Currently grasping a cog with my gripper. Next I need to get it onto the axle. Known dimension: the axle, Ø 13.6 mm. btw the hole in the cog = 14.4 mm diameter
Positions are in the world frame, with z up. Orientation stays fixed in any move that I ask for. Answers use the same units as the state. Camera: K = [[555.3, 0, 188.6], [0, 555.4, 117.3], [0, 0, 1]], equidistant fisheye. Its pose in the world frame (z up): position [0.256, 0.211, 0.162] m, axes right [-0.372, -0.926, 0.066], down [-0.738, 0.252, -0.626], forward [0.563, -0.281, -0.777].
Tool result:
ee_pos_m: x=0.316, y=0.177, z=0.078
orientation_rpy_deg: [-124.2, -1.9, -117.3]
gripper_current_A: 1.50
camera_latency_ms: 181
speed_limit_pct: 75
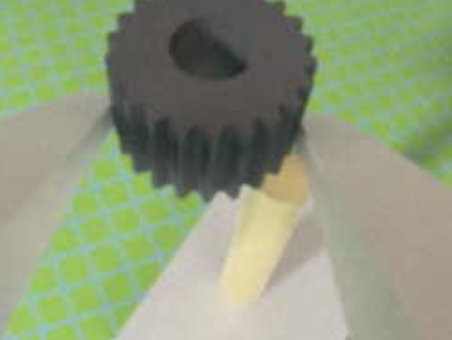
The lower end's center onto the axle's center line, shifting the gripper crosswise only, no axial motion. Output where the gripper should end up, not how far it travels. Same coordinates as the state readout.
x=0.307, y=0.161, z=0.078
